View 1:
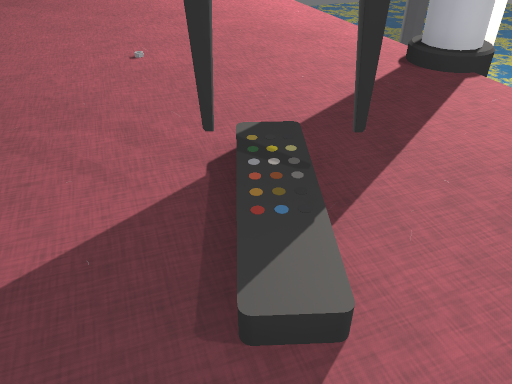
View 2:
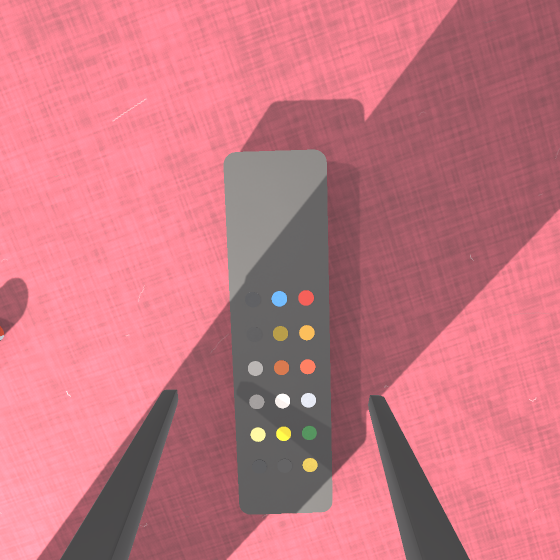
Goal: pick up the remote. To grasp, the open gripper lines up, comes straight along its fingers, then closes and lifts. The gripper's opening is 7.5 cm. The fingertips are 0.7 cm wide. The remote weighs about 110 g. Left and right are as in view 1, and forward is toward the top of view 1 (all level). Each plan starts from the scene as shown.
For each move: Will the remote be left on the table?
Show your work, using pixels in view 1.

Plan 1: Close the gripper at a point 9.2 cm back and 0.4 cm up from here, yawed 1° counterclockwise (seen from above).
Open fingertips: (190, 238) and (408, 237)
Their height above the table: 4.8 cm
Way in: clear.
Between the pads: nothing. They close 3.1 cm short of it.
Answer: Yes.

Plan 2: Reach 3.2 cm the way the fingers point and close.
Open fingertips: (214, 189) and (350, 190)
Their height above the table: 1.4 cm
Way in: clear.
The fingers overlap it by 0.6 cm from their tips.
Width at the pads: 4.4 cm
Once gripped, the pads press on it head-on.
Weight: about 110 g
Center of mass: (277, 200)
The pads can hold that.
Answer: No.
